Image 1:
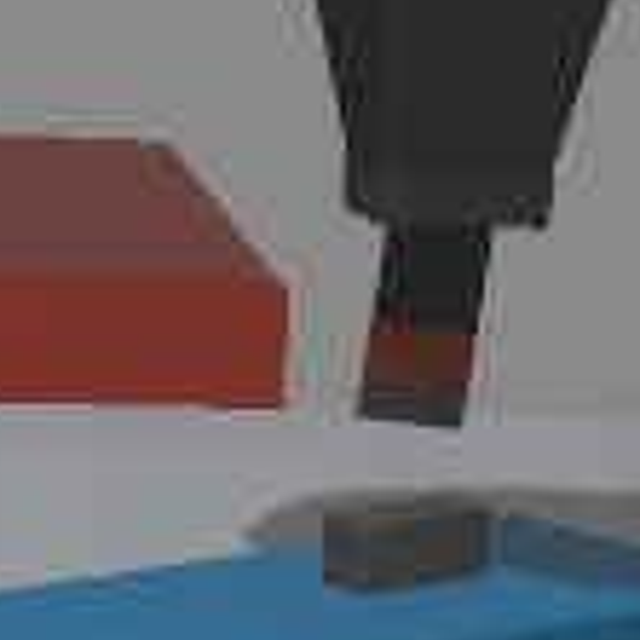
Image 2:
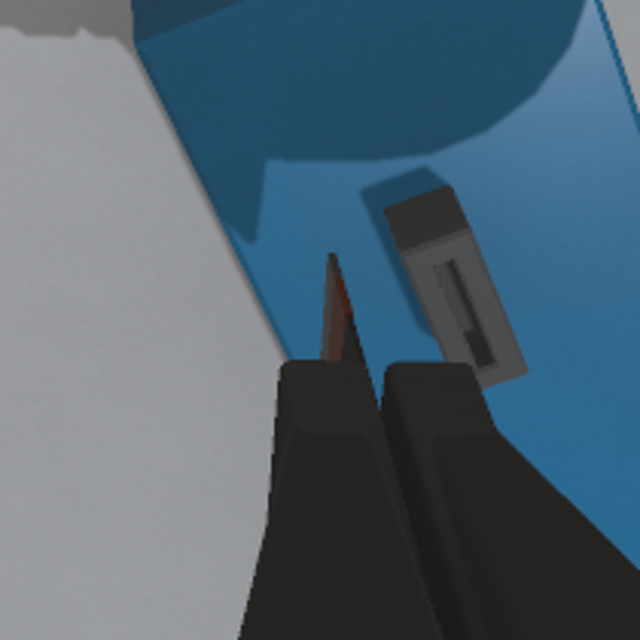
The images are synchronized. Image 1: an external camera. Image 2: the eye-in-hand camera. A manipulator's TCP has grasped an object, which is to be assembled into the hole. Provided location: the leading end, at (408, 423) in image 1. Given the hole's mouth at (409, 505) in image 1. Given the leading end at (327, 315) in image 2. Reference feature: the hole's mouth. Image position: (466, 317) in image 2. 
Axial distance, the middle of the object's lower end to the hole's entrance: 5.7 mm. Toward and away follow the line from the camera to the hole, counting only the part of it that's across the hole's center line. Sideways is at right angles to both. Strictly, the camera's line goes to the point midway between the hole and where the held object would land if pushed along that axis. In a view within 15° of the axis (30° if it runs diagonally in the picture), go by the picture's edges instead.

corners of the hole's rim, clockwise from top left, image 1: (358, 510), (447, 497), (458, 500), (369, 513)
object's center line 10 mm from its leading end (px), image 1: (424, 328)
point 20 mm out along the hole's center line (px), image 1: (419, 310)
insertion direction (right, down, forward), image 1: [-0.07, 0.97, 0.22]
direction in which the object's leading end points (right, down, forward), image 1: [-0.18, 0.98, 0.13]
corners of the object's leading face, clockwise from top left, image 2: (327, 253), (336, 253), (327, 375), (319, 374)
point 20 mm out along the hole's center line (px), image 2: (532, 479)
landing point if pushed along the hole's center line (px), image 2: (317, 275)
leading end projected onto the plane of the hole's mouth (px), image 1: (405, 477)

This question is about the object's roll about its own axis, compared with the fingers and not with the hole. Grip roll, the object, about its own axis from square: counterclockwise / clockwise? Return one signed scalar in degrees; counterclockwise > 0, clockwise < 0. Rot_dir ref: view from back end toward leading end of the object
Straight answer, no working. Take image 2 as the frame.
0

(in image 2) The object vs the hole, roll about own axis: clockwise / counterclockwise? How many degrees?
25 deg clockwise

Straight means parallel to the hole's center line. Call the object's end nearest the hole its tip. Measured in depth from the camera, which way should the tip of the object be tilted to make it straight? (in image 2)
Toward the camera

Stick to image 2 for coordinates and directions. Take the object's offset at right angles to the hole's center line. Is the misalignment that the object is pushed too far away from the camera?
No

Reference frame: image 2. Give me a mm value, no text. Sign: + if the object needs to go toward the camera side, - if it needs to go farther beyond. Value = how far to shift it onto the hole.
-9
